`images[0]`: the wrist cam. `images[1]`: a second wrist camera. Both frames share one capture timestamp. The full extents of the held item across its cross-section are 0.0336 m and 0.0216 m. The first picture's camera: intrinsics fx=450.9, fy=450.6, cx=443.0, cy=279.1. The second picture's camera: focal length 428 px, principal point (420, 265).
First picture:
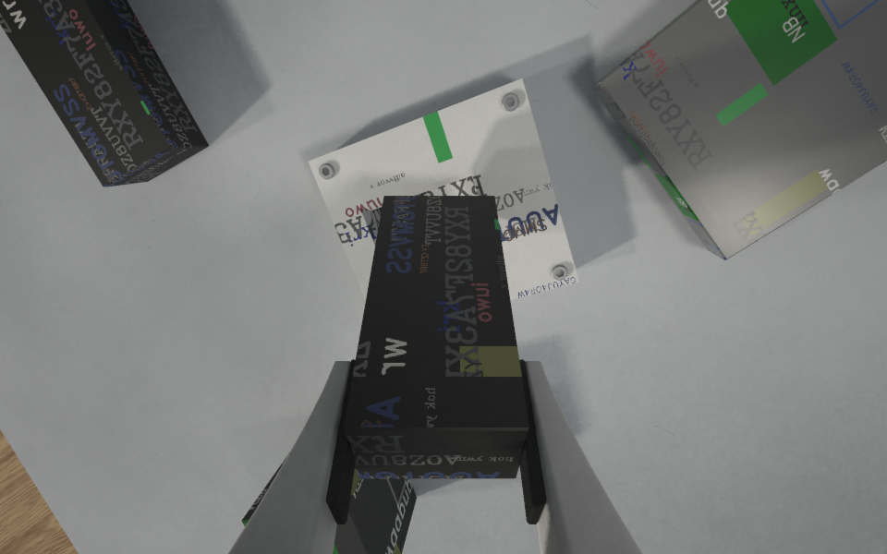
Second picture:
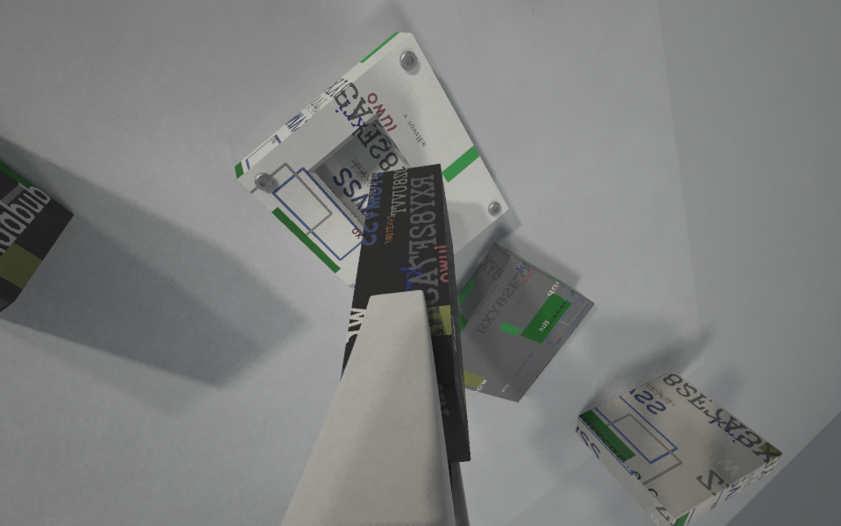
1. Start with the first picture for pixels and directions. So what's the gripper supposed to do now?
Tilt the held item's rear end 8° left and 26° up in the image, pivoting on its tip. Turn it 21° counterclockwise, as seen from its rear end. Move the held item 5 mm left and 6 mm down in the image. Then slide it straight in.

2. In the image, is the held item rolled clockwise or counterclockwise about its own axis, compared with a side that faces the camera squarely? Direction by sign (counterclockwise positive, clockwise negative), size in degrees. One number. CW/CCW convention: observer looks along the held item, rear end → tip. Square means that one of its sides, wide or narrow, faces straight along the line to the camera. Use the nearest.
1
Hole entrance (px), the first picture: (430, 231)
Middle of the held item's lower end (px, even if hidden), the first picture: (439, 223)
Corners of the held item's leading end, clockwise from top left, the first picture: (385, 195), (493, 195), (488, 248), (391, 248)
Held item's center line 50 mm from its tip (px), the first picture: (438, 348)
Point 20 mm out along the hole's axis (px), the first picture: (419, 244)
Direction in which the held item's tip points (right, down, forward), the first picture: [0.00, -0.69, 0.73]
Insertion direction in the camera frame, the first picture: [0.15, -0.30, 0.94]
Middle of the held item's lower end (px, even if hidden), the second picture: (415, 211)
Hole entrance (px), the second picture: (381, 189)
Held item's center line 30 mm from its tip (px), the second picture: (414, 273)
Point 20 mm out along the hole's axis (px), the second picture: (401, 209)
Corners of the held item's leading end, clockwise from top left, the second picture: (373, 173), (439, 164), (451, 243), (395, 251)
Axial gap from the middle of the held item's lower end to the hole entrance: 15 mm
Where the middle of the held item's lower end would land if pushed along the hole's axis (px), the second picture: (399, 196)
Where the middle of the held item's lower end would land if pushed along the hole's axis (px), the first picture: (446, 215)

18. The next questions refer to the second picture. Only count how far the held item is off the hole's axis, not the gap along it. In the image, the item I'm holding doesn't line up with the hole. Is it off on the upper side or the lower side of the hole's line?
lower
